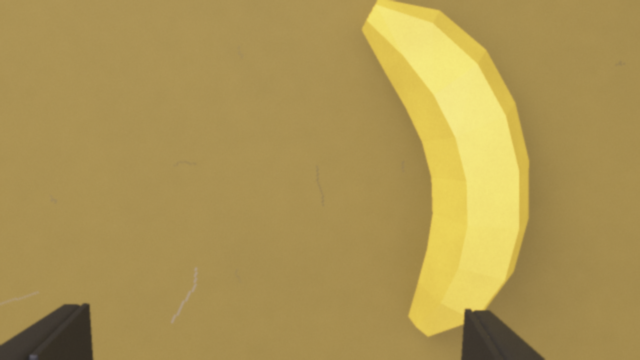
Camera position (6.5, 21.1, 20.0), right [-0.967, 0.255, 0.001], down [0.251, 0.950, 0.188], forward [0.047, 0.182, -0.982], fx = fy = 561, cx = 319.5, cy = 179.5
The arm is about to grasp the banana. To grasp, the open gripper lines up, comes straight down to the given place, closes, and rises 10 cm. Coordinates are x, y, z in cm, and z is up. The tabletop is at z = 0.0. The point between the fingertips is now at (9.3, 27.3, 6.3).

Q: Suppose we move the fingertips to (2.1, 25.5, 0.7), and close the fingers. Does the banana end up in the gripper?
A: Yes

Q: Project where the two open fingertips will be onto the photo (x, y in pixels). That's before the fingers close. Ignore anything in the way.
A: (334, 164) and (611, 168)

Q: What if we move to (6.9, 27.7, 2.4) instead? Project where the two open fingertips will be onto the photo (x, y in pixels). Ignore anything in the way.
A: (212, 271) and (506, 275)

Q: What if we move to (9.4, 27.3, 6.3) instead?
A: (89, 332) and (459, 337)

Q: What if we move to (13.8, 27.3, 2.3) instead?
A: (12, 310) and (302, 314)

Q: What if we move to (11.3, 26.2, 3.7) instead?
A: (52, 276) and (369, 281)
